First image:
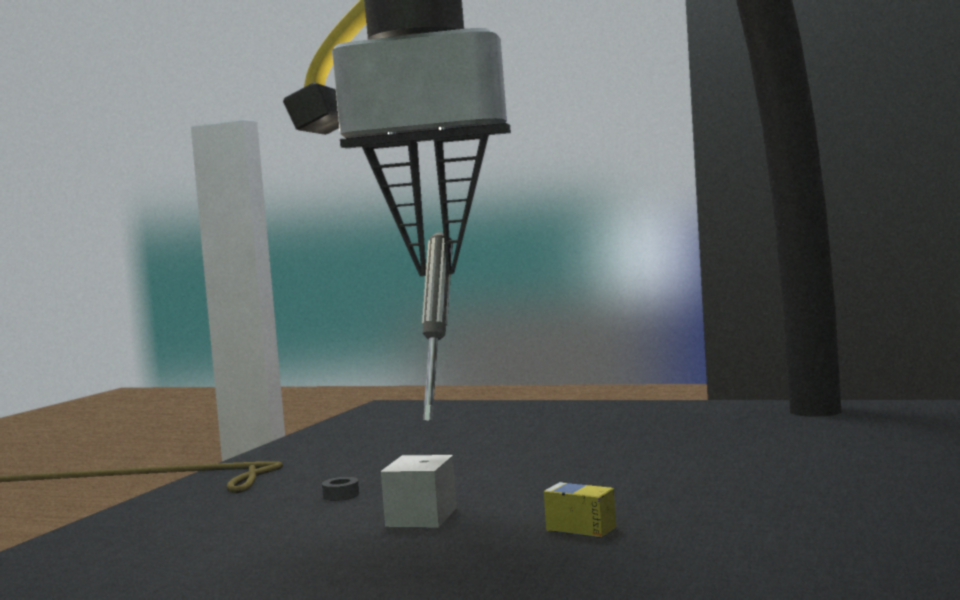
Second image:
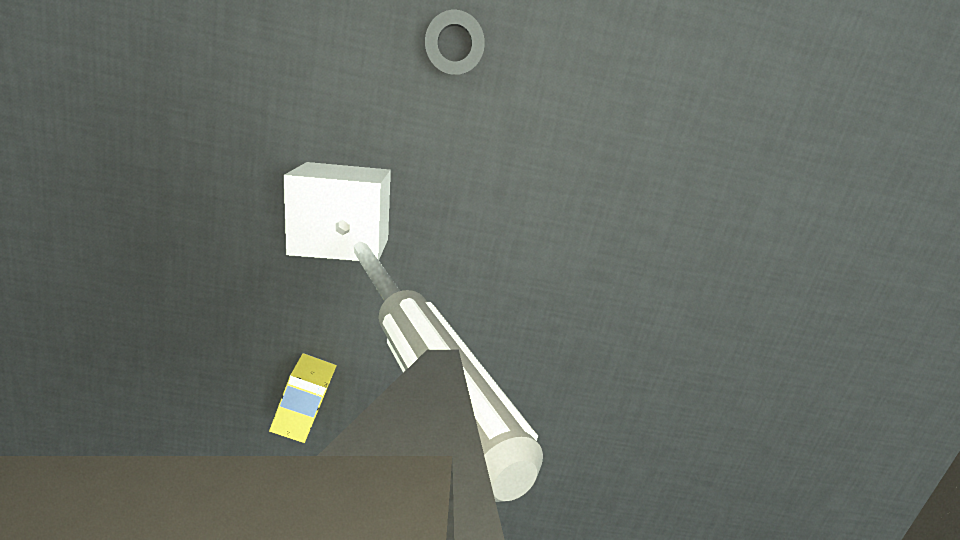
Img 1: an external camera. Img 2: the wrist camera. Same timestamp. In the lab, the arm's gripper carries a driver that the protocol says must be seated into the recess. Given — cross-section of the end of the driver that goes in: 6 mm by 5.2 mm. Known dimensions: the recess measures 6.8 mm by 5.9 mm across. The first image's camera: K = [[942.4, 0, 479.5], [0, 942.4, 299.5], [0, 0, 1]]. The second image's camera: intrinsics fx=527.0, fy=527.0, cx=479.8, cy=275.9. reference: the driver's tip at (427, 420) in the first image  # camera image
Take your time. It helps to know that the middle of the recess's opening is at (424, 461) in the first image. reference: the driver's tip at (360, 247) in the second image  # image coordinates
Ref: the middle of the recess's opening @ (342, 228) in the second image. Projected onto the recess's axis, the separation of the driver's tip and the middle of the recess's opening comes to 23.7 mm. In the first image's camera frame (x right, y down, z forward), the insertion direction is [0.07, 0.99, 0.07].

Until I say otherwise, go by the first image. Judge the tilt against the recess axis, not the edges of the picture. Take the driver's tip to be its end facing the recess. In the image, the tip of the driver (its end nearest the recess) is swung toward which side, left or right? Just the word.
left
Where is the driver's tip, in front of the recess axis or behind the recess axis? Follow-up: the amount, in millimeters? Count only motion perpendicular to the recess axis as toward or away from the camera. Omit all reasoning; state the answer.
behind, 11.1 mm
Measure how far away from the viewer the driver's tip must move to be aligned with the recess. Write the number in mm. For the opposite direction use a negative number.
-11.1
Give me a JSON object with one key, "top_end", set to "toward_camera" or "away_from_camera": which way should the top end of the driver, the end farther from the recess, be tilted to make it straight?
{"top_end": "toward_camera"}
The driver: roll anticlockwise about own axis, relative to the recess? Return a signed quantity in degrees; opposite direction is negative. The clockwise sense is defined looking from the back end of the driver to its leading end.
6
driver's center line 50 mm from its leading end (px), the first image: (433, 346)
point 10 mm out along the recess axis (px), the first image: (423, 445)
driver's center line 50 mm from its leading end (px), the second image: (396, 301)
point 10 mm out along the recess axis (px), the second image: (337, 234)
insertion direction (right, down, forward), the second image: [-0.04, -0.36, 0.93]
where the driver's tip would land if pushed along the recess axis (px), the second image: (369, 231)
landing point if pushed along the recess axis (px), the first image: (430, 456)
